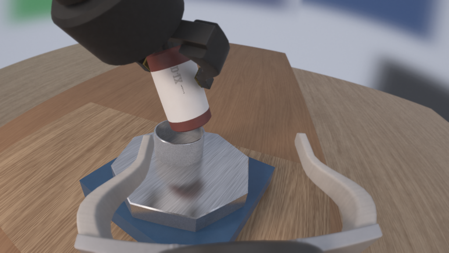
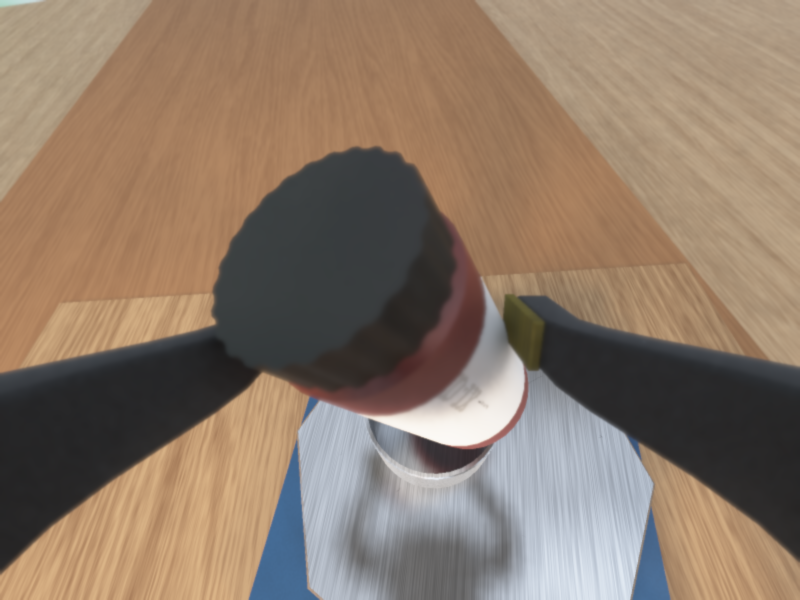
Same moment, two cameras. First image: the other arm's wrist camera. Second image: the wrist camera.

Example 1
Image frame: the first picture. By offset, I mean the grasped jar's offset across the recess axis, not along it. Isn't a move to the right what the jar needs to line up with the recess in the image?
No
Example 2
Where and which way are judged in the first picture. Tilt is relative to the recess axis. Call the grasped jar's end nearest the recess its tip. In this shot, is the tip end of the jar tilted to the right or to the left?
It's tilted to the right.
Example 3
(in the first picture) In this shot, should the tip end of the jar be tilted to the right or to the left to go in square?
It should be tilted to the left.
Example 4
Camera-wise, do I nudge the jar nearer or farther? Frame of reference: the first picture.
farther
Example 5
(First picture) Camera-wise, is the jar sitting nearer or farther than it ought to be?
nearer
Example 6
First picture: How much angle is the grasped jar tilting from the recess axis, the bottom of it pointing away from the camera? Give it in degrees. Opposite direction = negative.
-5
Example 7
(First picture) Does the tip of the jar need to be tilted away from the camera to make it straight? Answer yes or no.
yes
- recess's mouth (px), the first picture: (179, 130)
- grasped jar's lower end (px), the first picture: (191, 122)
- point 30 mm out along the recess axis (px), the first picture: (180, 102)
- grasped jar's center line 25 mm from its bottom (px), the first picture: (183, 98)
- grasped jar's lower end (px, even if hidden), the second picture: (466, 385)
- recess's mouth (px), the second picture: (431, 401)
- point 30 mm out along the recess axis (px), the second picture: (431, 369)
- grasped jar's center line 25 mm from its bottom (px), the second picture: (442, 363)
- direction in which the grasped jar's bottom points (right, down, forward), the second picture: [0.43, 0.44, 0.79]
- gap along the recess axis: 11.3 mm
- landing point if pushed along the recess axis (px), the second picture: (464, 396)
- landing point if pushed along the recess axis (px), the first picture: (190, 132)
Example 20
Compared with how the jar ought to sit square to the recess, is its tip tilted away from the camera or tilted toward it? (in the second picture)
Away from the camera
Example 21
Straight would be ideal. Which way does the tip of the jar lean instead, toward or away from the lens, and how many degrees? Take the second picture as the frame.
Away from the lens, 9°
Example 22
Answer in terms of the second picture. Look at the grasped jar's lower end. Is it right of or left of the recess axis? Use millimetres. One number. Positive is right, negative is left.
11.4
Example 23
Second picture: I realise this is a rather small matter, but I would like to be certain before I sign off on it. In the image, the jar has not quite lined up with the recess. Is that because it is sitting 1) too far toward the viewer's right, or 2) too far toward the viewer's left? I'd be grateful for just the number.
1
